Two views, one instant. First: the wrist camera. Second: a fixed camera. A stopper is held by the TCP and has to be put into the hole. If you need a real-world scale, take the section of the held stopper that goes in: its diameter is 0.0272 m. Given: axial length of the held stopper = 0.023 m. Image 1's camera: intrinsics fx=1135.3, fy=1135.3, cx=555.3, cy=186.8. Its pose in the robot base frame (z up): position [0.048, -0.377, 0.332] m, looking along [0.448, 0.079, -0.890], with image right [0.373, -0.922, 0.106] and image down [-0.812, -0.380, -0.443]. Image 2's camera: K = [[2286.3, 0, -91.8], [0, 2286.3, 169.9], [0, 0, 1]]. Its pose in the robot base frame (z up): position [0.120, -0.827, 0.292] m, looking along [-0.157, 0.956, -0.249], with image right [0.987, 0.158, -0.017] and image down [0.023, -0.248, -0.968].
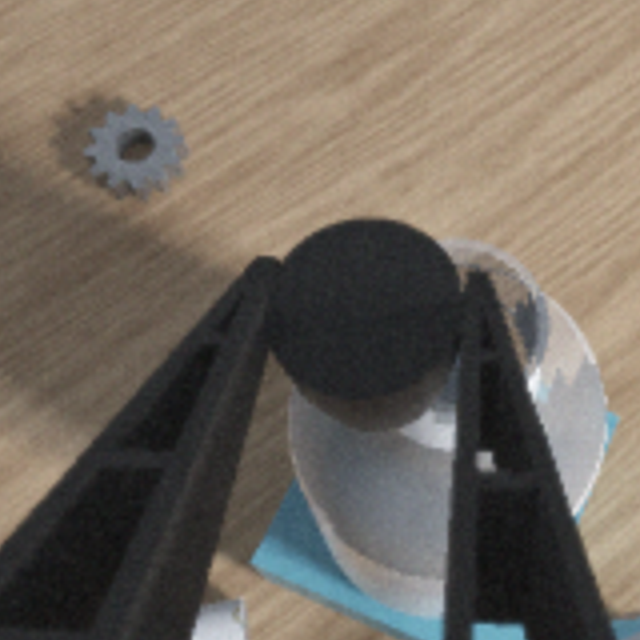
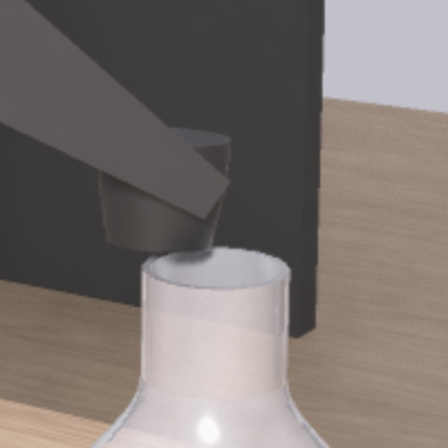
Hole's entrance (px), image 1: (457, 323)
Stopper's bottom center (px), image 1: (380, 364)
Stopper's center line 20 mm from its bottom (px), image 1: (366, 313)
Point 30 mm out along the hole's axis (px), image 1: (463, 253)
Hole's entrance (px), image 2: (215, 267)
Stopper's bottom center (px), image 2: (158, 242)
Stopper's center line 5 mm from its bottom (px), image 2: (159, 219)
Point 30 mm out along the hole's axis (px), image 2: (218, 131)
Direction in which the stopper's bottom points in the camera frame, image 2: [-0.04, 0.99, 0.16]
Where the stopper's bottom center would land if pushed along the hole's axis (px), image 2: (158, 255)
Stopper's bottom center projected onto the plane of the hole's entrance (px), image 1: (380, 370)
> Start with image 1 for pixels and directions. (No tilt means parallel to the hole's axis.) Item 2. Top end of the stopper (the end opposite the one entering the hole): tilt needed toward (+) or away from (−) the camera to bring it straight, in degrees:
4°
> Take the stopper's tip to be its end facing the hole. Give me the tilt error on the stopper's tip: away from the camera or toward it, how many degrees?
Toward the camera, 4°
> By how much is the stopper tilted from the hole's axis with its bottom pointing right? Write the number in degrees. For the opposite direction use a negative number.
+4
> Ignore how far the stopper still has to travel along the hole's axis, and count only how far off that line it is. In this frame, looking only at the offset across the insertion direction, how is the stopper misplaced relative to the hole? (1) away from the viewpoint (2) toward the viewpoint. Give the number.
2
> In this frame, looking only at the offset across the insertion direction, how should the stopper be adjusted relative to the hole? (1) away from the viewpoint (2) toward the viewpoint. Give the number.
1
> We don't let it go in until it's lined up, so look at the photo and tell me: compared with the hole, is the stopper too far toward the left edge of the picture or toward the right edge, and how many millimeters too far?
Toward the left edge, 13 mm
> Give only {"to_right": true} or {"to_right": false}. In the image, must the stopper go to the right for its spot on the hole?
{"to_right": true}
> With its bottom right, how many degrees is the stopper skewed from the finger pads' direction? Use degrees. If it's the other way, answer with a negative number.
+4
